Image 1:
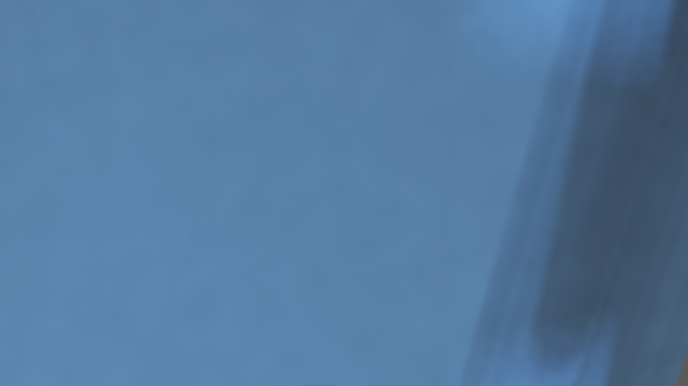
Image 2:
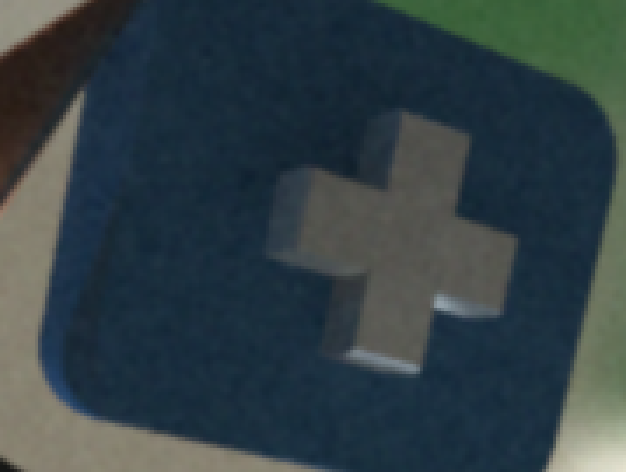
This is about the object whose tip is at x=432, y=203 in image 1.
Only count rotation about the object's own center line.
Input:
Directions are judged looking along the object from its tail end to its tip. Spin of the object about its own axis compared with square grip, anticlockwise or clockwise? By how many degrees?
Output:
21° clockwise

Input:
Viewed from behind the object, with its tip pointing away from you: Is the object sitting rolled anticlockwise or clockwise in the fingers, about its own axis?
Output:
Clockwise

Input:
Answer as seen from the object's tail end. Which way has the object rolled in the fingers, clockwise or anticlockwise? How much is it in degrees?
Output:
21° clockwise
